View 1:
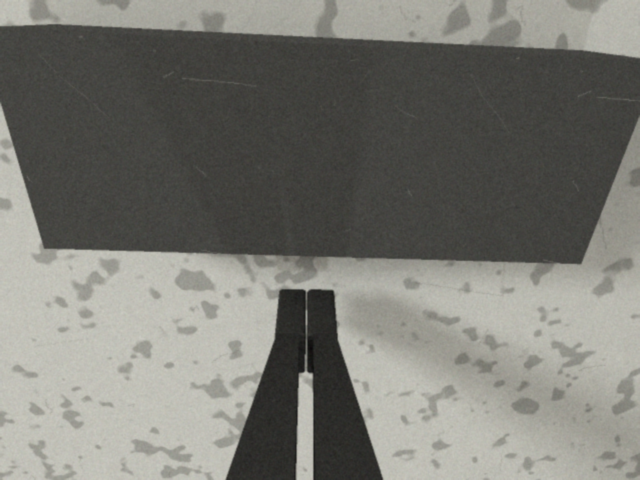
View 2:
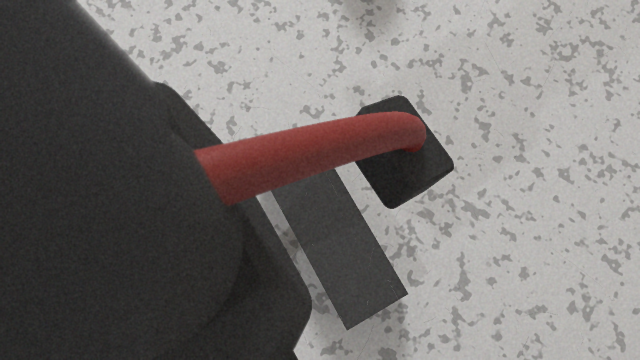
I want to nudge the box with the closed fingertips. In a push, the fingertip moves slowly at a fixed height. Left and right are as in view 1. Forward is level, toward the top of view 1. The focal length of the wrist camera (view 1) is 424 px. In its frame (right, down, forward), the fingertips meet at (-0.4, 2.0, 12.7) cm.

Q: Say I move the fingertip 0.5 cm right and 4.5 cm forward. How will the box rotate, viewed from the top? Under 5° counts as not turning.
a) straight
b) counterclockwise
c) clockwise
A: a

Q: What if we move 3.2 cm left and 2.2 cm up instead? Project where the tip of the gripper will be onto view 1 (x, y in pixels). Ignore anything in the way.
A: (178, 361)

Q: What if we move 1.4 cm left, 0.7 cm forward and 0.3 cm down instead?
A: (260, 283)

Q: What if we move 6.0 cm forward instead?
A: (302, 99)

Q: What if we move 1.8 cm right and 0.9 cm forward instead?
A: (368, 282)

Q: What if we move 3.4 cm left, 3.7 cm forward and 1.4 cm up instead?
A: (155, 217)
